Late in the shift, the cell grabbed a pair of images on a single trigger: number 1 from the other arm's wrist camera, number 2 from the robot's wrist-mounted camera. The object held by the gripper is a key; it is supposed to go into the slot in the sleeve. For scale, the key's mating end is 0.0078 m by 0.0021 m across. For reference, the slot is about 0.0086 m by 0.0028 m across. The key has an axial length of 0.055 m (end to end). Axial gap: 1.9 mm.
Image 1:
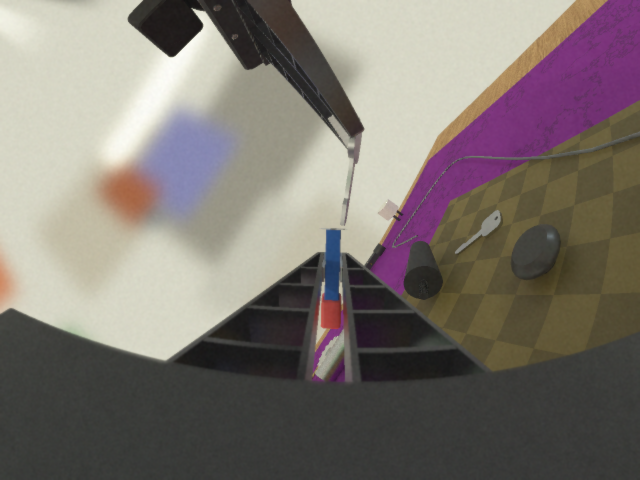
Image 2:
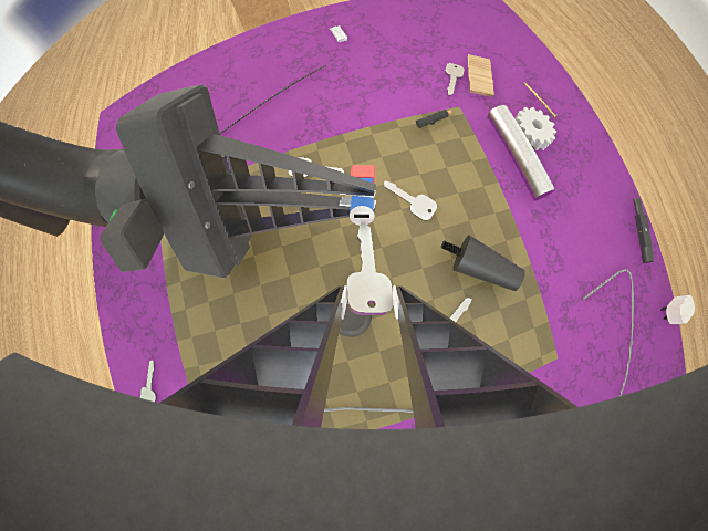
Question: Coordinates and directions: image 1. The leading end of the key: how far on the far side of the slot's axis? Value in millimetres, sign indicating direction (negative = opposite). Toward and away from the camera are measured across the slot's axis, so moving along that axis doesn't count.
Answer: 0.3

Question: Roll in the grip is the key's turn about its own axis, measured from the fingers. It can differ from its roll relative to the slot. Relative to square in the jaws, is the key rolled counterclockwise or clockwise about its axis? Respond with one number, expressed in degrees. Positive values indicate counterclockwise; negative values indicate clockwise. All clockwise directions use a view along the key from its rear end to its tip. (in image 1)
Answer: -11

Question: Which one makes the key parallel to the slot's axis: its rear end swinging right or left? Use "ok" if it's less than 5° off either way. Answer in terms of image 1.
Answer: Left

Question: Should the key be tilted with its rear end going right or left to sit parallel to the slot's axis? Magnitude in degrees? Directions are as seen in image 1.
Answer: 8° left

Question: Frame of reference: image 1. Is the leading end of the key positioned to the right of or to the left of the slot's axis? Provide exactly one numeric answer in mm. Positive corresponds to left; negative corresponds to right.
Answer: -4.4

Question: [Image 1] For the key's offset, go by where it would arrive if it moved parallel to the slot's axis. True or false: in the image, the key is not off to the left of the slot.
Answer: True

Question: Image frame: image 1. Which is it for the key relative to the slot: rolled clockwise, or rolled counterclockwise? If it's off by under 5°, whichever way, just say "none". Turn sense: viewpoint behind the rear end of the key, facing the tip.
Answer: Clockwise

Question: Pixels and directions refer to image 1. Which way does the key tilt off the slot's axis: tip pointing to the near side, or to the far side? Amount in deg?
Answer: 6° to the near side
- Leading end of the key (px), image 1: [342, 225]
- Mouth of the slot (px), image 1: [333, 228]
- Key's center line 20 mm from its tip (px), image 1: [348, 186]
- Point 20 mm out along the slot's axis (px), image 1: [334, 188]
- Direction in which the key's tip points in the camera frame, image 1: [-0.16, 0.99, 0.01]
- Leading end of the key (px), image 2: [362, 224]
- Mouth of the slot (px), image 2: [361, 215]
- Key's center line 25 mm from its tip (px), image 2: [366, 260]
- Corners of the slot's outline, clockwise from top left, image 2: [354, 214], [369, 213], [369, 217], [354, 217]
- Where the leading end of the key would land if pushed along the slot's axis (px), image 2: [362, 221]
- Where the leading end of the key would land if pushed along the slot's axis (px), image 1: [342, 229]
